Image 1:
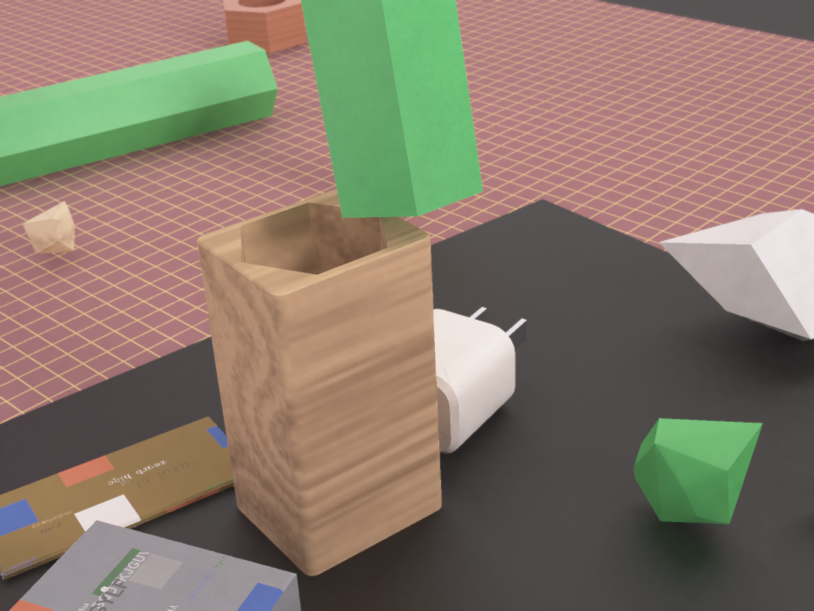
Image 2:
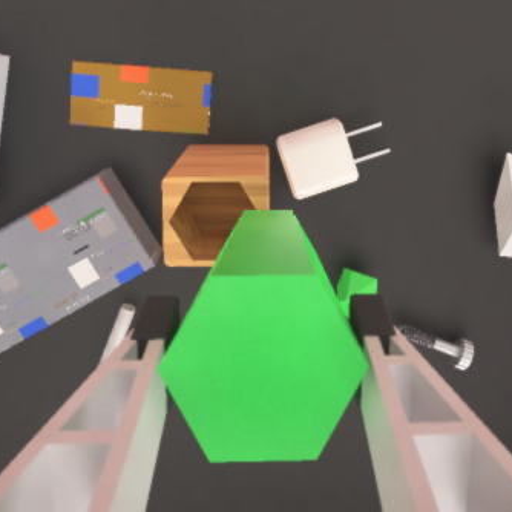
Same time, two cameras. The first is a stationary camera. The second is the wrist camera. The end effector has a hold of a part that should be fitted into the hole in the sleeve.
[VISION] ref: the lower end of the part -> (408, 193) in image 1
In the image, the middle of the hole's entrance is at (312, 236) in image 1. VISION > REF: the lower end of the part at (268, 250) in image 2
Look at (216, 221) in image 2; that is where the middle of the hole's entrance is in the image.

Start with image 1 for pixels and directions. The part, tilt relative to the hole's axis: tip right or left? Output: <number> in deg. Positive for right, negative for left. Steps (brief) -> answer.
Tip at (408, 193)
30 mm back along its center line: (384, 50)
If it were straight, that would be at (401, 53)
The difference has a component of 15.7 px left
At about 5.07 px/mm, that's 15.7 / 5.07 = 3.1 mm
Its back end leans asin(3.1 / 30) = 6° that way, so its tip points right
Answer: 6
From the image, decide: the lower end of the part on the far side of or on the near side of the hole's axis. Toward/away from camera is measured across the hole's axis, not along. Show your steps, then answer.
Image 1: tip at (408, 193), hole at (312, 236)
Image 2: tip at (268, 250), hole at (216, 221)
Let g be the gap along the axis, d the offset away from image 1's camera, and s the offset to the right in image 1
s ≈ 20.6 mm
In image 1 it looks 7.0 mm out along the axis: 0.9 g + 0.44 d - 0.02 s = 7.0
In image 2 it looks 4.9 mm out along the axis: 0.29 g - 0.92 d + 0.28 s = 4.9
Solving: g = 6.7 mm, d = 3.1 mm
Answer: Far side
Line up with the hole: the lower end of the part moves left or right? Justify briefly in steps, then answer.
Tip at (408, 193), hole at (312, 236)
Gap along the axis ≈ 6.8 mm
Pushed straight in, it lands at (410, 222)
Its miss has a component of 98.2 px right
Scale that way ≈ 4.77 px/mm
Offset = 98.2 / 4.77 = 20.6 mm
Answer: Left
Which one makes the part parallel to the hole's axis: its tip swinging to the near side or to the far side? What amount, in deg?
8° to the far side
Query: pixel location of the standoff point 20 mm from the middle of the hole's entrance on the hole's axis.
(303, 146)
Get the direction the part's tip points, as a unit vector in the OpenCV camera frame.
[0.16, 0.92, 0.37]
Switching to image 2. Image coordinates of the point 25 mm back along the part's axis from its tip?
(267, 262)
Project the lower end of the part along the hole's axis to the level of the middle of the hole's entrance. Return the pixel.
(268, 244)
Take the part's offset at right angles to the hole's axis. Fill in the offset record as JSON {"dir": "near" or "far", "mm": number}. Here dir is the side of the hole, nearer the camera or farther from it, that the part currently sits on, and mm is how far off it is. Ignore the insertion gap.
{"dir": "far", "mm": 6.1}
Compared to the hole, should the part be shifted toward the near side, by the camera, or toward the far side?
Toward the near side, 6.1 mm.
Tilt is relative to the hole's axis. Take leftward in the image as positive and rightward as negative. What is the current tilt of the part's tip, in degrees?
-2°
